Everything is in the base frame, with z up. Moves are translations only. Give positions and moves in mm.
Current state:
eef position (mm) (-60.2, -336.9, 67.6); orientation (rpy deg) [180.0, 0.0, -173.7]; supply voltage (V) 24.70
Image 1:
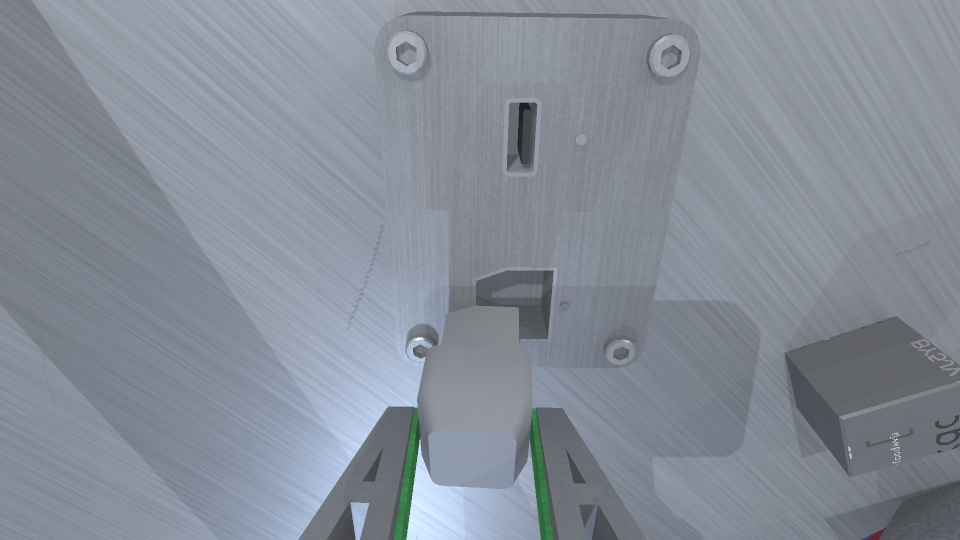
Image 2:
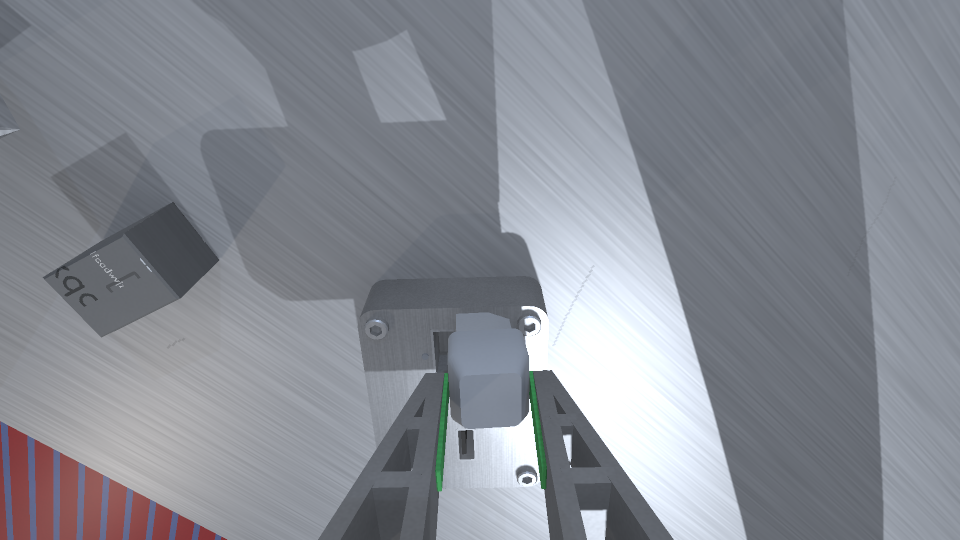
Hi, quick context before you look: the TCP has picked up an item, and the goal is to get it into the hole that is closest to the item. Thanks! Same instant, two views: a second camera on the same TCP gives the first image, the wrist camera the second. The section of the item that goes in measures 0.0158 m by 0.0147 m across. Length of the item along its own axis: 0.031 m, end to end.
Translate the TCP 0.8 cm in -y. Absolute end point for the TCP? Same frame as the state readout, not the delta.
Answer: (-60.2, -344.9, 67.6)
